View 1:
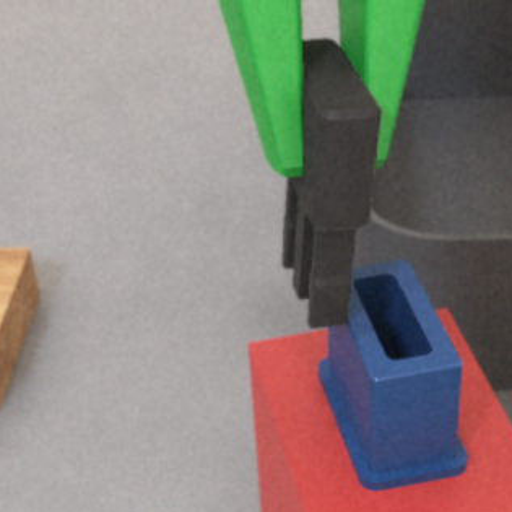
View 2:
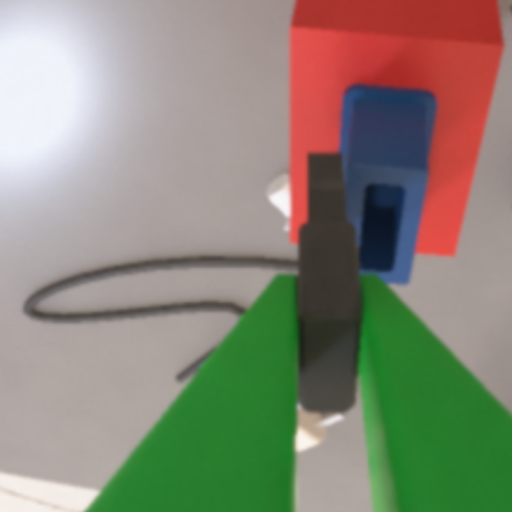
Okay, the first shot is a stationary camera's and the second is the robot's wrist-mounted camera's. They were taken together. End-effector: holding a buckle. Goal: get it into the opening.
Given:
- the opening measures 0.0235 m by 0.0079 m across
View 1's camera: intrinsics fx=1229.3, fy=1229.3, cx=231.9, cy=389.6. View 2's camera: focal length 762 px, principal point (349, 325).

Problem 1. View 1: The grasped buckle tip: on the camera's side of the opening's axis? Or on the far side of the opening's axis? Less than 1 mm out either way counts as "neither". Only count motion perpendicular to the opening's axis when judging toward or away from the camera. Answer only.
far side
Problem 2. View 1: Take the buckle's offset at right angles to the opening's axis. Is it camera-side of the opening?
No.
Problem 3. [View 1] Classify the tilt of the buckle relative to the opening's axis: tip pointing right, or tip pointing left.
left
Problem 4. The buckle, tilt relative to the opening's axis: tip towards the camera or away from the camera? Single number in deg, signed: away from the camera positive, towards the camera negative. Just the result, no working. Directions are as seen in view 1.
-1
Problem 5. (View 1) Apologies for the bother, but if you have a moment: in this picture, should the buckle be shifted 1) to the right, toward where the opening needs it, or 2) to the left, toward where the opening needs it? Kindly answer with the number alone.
1
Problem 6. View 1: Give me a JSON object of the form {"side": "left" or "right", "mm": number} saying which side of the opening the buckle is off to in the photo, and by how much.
{"side": "left", "mm": 13.4}
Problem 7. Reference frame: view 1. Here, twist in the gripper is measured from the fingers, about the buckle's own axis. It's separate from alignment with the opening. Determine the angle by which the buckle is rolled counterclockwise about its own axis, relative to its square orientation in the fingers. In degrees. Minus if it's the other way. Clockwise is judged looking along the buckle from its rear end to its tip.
0
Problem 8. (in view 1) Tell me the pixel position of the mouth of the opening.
(391, 315)
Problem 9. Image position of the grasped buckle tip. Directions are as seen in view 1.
(313, 292)
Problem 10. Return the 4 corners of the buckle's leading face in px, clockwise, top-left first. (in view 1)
(281, 262), (316, 258), (347, 324), (310, 328)
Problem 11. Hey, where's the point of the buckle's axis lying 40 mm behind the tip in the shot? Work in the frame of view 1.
(330, 80)
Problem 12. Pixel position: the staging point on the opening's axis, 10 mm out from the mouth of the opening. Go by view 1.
(392, 267)
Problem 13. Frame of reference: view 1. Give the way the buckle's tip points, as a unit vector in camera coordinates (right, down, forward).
[-0.02, 0.76, 0.65]
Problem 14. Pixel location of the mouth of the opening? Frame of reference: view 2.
(380, 230)
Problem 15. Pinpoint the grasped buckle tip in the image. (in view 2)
(324, 195)
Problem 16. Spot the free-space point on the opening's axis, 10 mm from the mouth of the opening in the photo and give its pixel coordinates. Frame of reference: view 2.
(378, 266)
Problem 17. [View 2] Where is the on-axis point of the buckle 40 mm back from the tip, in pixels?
(328, 363)
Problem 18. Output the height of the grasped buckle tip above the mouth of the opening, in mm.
1.0 mm
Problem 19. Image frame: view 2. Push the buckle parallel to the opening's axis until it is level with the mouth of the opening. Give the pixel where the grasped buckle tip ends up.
(324, 191)
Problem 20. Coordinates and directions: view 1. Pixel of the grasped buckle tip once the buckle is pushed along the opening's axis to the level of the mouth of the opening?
(313, 296)
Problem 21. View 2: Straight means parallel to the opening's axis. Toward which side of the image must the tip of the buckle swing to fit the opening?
Right
